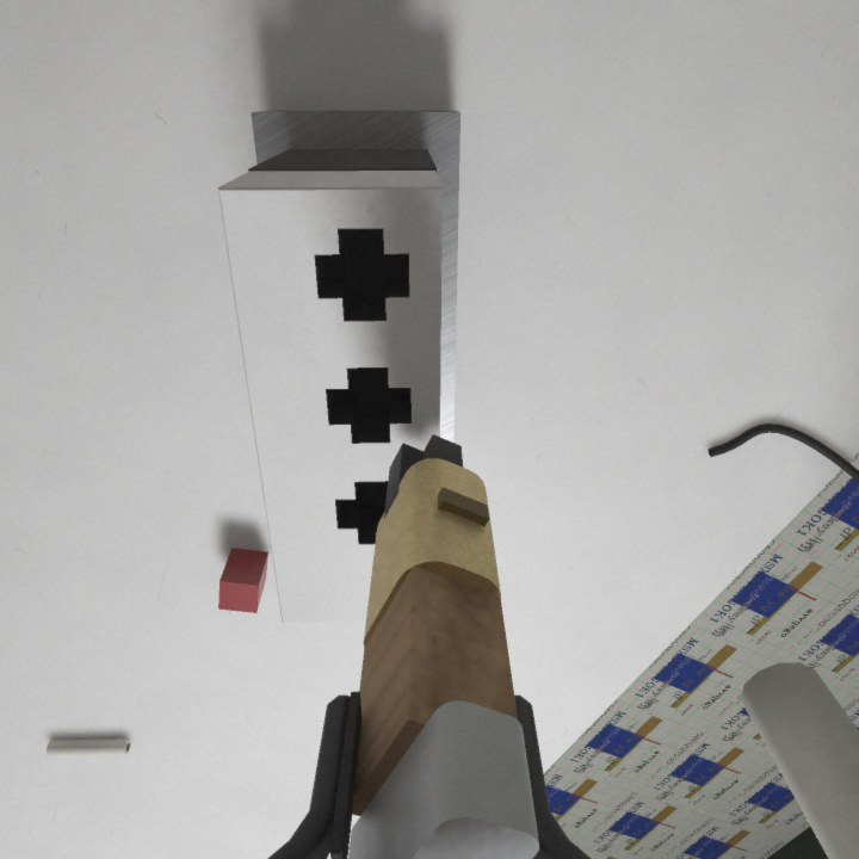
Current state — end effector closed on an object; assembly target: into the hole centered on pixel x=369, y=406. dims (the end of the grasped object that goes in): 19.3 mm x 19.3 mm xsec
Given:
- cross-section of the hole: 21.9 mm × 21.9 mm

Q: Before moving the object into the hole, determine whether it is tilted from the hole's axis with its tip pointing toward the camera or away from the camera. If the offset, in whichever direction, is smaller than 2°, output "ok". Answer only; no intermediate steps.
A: ok

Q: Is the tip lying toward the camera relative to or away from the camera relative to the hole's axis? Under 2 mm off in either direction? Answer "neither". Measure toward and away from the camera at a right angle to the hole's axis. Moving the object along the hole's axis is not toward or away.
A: away

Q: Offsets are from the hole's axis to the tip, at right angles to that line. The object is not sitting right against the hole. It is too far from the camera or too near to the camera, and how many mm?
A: Too far from the camera, by 11.9 mm.

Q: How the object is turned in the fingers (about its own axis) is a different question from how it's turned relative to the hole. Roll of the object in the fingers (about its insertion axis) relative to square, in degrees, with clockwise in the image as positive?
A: 25°

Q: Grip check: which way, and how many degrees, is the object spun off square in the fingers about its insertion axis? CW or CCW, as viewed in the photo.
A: CW 25°

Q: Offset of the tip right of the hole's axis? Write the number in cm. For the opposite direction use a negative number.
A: 1.58

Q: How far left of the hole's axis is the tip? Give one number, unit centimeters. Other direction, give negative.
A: -1.58

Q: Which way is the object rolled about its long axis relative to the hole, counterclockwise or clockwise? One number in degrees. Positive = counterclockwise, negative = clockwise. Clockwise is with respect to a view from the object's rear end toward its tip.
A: -25

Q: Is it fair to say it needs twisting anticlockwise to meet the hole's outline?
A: Yes

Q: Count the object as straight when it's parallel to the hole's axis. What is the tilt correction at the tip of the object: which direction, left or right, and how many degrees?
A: Left, 2°

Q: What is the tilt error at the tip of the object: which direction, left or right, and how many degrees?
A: Right, 2°

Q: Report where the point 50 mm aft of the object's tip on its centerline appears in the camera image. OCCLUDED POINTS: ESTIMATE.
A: (430, 609)

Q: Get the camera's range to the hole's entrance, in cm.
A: 16.5 cm

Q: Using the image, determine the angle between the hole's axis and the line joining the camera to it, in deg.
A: 26°

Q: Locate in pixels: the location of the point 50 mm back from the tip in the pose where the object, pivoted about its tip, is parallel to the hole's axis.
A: (441, 609)

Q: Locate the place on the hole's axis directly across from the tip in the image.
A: (367, 426)

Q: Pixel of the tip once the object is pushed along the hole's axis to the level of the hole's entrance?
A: (428, 446)
